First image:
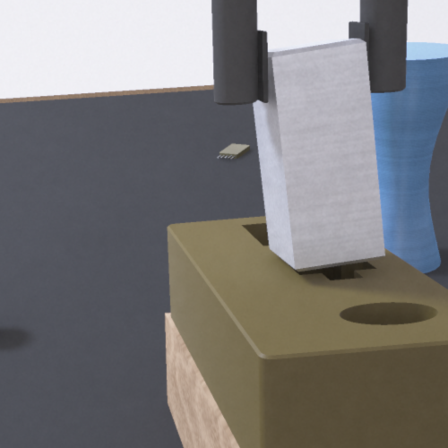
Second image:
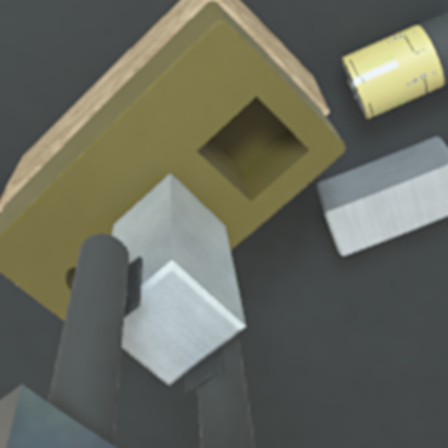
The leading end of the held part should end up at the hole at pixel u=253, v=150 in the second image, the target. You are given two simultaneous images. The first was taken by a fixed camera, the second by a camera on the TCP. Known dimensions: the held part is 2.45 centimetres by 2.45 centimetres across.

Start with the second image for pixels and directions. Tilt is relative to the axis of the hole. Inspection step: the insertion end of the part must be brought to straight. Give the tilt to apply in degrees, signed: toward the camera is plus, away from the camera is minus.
6°

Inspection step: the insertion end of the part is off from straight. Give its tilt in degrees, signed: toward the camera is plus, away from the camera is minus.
-6°
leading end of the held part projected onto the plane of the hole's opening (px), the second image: [169, 219]
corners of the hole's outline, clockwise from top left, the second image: [196, 151], [256, 95], [309, 149], [251, 201]
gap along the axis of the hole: 2.9 mm
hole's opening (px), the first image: [289, 231]

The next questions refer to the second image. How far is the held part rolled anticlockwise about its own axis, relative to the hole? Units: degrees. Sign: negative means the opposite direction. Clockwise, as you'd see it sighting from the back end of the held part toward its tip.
-1

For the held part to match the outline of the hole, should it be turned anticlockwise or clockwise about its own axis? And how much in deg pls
anticlockwise, 1°
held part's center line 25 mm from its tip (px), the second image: [169, 260]
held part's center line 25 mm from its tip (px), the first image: [316, 170]

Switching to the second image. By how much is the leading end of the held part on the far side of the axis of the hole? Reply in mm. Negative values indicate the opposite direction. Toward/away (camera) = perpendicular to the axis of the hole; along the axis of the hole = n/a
19.3

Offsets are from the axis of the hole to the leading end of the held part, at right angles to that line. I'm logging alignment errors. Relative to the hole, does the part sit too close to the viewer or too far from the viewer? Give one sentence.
It sits too far from the viewer.

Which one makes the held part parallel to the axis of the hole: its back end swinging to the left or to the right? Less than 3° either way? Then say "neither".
neither
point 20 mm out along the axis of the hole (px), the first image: [289, 172]
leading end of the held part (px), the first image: [324, 256]
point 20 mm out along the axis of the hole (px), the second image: [263, 179]

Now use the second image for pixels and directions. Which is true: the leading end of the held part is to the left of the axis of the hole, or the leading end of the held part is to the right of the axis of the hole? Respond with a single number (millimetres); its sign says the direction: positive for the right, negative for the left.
-29.1

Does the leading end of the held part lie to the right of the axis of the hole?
no
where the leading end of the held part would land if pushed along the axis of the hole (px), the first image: [324, 265]
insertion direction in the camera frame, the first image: [0.08, 0.97, 0.24]
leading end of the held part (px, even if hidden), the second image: [169, 224]

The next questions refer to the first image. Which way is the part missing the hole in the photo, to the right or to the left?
It's missing it to the right.

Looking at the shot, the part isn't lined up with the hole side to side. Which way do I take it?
Left
